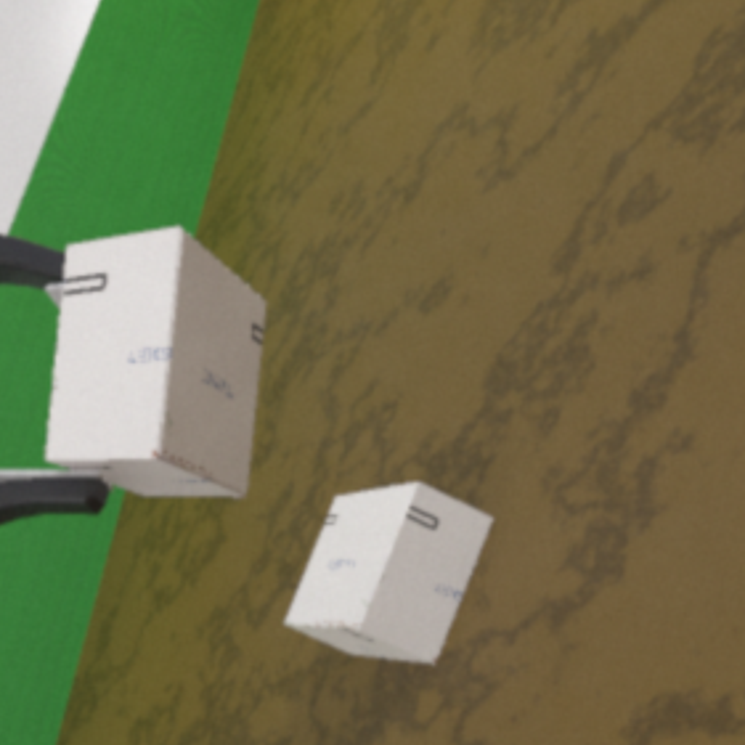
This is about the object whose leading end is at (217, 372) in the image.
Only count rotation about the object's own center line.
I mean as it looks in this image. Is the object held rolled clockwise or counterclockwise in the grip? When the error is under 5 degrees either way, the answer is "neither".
counterclockwise

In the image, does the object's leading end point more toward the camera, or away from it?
toward

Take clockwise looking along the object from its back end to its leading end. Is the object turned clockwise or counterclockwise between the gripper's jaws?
clockwise
